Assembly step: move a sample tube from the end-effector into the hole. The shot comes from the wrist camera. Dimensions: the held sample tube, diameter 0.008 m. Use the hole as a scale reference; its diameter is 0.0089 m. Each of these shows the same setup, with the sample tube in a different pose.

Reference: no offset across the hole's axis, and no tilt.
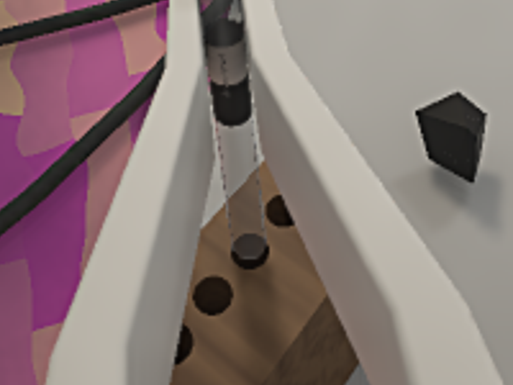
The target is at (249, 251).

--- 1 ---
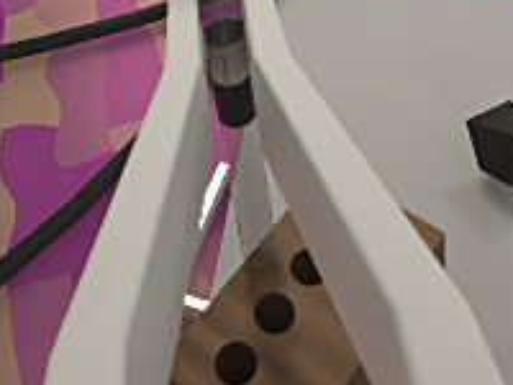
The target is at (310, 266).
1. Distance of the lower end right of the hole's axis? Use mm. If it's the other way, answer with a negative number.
-10.7
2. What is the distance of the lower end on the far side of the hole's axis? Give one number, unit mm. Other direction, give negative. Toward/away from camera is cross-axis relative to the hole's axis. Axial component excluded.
3.4
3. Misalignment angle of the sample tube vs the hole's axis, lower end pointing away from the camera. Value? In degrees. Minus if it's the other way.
-1

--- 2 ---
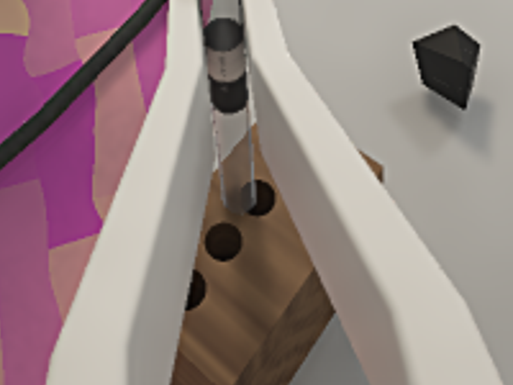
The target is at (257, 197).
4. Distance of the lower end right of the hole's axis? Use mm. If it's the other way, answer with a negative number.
-4.4
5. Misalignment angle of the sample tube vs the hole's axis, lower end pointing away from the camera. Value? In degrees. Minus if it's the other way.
0

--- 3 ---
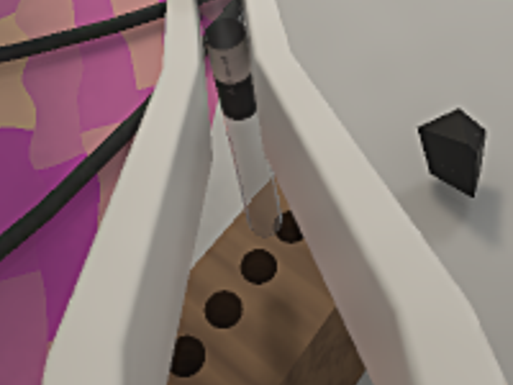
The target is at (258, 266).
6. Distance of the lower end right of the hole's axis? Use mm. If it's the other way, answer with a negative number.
2.7
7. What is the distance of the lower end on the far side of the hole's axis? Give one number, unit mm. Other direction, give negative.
1.7
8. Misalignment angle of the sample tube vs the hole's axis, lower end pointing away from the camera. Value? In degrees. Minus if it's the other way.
5

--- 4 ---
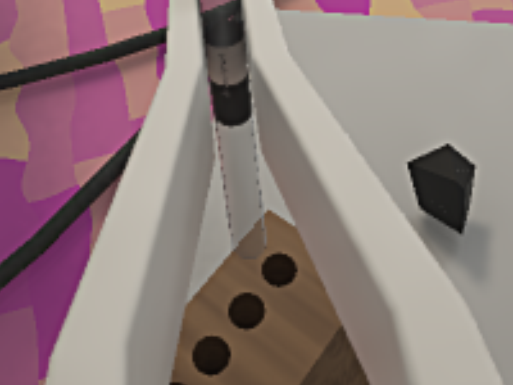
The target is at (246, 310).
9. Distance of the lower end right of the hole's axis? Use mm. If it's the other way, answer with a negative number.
2.4
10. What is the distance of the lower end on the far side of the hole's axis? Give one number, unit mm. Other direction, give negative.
-0.4
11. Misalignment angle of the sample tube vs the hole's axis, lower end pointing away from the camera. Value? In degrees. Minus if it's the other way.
0
